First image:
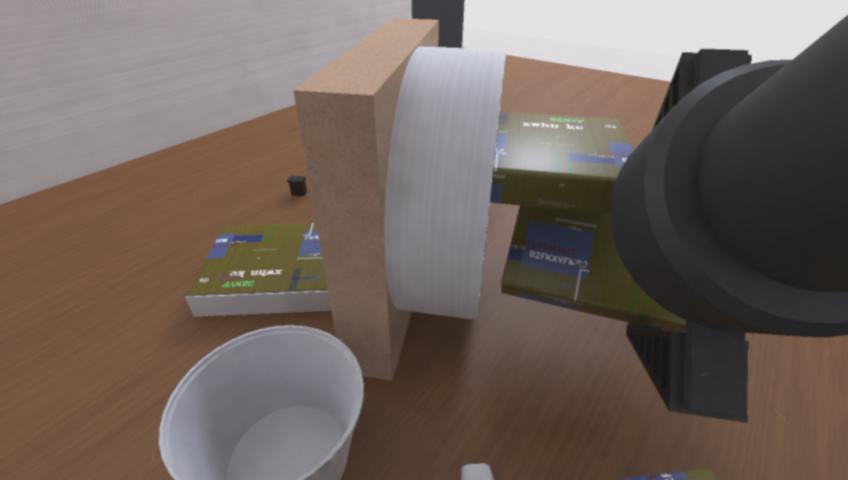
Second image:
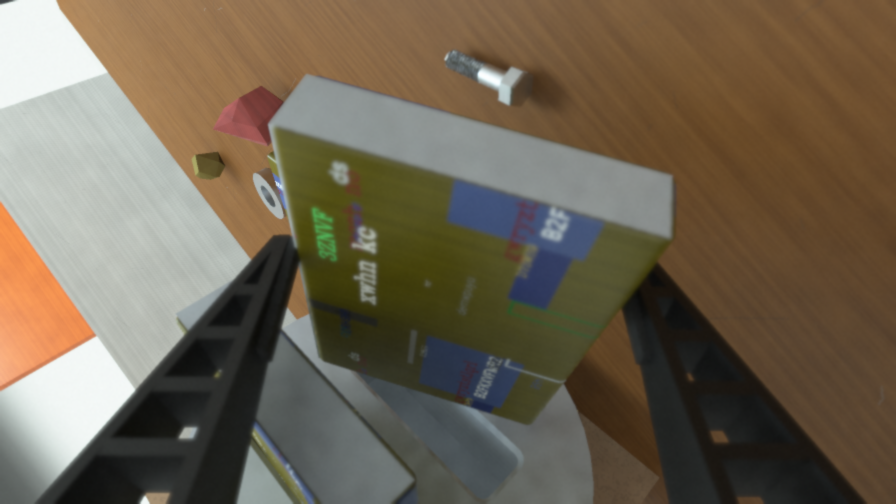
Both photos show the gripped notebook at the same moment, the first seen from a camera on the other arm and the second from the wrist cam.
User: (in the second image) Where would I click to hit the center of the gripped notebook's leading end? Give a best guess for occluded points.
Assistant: (431, 369)
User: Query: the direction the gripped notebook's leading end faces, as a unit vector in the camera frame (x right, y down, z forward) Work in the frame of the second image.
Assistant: [-0.12, 0.58, 0.81]
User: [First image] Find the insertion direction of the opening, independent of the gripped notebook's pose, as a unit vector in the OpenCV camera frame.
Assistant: [-0.98, -0.11, 0.14]
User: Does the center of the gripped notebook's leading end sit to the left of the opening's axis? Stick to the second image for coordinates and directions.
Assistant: No
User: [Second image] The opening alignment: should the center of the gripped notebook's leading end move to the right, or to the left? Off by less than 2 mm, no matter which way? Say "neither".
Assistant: Left
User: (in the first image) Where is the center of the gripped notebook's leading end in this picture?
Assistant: (515, 228)
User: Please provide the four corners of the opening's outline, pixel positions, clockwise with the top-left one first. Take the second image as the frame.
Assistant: (338, 352), (377, 324), (522, 458), (483, 501)
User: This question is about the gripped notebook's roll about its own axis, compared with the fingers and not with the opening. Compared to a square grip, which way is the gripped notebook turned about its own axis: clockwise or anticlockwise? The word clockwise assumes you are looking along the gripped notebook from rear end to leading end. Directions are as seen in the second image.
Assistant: Clockwise
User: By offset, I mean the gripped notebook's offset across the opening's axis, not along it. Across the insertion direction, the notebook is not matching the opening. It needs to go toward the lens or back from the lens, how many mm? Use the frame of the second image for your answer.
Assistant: Toward the lens, 3.7 mm.
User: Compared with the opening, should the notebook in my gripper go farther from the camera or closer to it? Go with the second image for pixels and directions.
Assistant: It should go closer to the camera.
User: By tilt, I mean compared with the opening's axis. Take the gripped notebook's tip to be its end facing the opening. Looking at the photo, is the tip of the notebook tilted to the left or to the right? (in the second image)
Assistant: To the left.
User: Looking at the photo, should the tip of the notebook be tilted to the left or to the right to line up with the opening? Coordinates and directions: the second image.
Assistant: To the right.
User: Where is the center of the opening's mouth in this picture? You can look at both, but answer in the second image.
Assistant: (424, 402)
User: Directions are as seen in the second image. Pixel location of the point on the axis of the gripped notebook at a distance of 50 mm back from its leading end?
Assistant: (448, 291)
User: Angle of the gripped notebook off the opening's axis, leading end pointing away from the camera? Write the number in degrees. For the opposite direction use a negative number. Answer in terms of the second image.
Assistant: 7
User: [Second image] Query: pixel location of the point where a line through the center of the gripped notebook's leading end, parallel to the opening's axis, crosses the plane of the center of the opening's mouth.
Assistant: (432, 391)
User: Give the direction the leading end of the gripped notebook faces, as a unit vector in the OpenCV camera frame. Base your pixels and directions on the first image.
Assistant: [-0.94, -0.20, 0.27]
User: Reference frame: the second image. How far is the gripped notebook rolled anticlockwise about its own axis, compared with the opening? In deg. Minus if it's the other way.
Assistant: 30
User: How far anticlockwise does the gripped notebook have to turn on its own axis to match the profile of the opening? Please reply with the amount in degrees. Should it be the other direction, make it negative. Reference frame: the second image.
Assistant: -30
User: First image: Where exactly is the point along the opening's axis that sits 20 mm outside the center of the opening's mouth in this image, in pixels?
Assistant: (524, 223)
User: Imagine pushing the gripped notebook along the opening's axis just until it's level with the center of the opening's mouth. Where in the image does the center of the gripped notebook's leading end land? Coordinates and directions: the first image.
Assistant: (487, 225)
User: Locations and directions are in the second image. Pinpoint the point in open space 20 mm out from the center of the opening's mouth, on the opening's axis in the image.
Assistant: (421, 373)
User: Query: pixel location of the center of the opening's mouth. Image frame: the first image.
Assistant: (488, 219)
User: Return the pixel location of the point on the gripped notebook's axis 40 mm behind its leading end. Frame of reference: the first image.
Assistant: (590, 242)
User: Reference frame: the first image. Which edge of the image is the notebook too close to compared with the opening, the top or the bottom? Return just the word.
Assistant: bottom
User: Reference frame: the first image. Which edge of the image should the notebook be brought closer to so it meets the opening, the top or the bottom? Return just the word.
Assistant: top
